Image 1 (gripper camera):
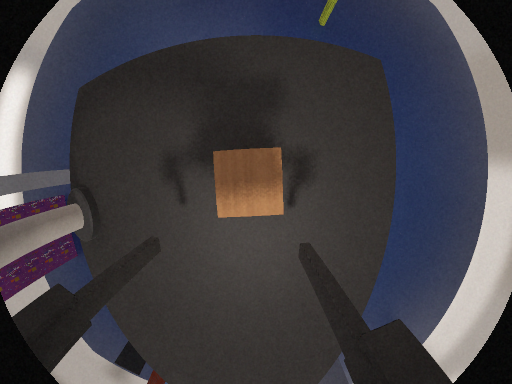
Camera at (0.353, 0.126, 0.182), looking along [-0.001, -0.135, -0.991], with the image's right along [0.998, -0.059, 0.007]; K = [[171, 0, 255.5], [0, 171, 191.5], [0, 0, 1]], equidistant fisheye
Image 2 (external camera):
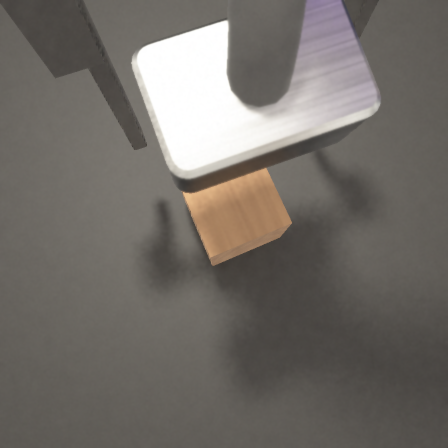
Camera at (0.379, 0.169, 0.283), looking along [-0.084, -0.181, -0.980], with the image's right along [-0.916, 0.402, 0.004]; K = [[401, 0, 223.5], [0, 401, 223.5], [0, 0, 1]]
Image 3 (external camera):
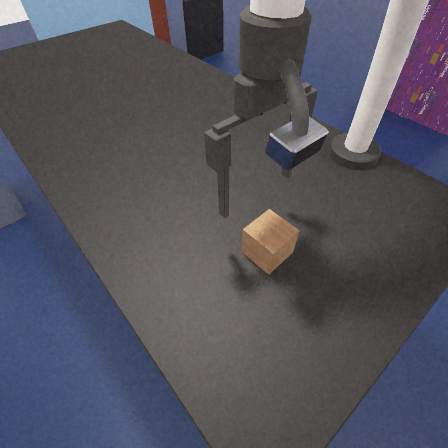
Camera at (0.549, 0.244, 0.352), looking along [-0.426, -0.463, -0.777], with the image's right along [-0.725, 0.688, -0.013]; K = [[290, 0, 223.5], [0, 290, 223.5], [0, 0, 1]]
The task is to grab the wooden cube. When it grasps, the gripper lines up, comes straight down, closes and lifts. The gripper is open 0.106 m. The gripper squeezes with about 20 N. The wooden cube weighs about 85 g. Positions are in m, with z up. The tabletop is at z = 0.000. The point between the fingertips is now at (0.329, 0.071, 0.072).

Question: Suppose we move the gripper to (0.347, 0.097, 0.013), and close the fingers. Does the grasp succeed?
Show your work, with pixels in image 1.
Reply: Open fingertips: (199, 198) and (302, 199)
Their height above the table: 0.013 m
Way in: clear.
The fingers overlap it by 0.039 m from their tips.
Width at the pads: 0.052 m
Once gripped, the pads press on it head-on.
Weight: about 85 g
Center of mass: (249, 180), 0.022 m horizontally from the middle of where it's gripped
The pads can hold that.
Answer: Yes
